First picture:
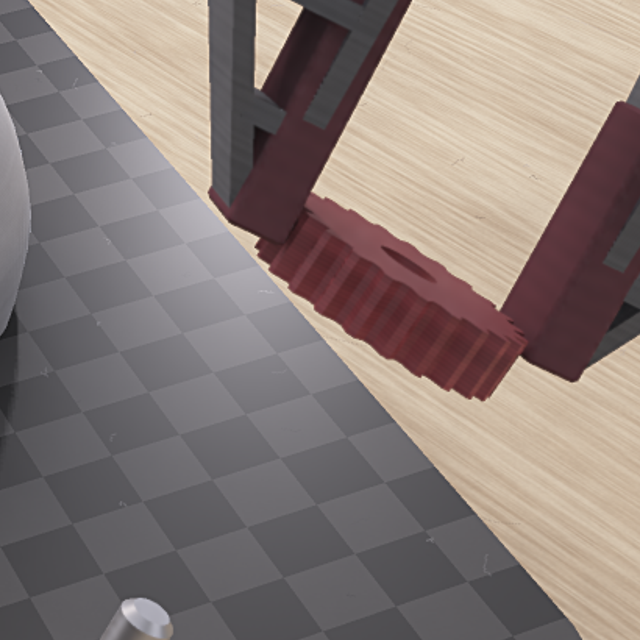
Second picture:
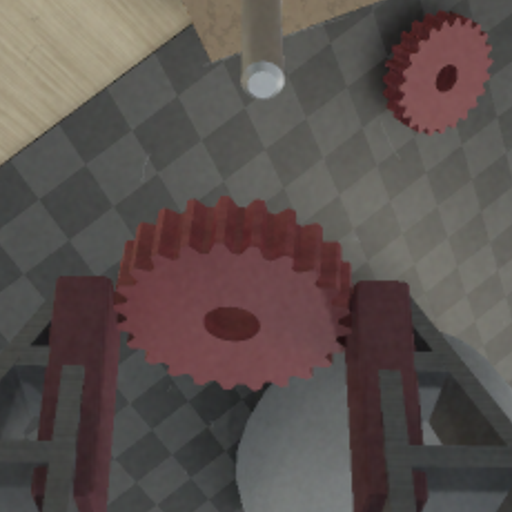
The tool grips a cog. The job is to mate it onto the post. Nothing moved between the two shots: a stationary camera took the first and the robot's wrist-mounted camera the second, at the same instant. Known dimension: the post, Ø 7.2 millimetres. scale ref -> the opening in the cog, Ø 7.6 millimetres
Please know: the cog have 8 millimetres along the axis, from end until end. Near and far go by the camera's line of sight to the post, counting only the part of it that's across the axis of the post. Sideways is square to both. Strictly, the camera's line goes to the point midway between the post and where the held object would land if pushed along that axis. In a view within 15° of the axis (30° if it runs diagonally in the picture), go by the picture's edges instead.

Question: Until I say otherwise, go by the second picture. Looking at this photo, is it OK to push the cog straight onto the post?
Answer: Not yet. Swing the cog's rear end 4.8 degrees to the right and 6.0 degrees nearer to the camera, pivoting on its leading end. Shift the cog 3.9 mm to the right. Then guide it straight on.
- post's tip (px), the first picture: (151, 611)
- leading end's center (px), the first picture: (371, 319)
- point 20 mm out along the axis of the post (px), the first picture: (230, 484)
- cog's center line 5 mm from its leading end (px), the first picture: (395, 284)
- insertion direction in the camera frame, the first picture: [-0.44, 0.82, 0.37]
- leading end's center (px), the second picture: (236, 279)
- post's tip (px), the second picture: (262, 84)
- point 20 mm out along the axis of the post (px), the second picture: (263, 160)
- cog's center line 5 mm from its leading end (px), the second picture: (233, 308)
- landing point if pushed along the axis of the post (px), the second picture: (238, 83)
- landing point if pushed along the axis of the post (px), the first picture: (180, 624)
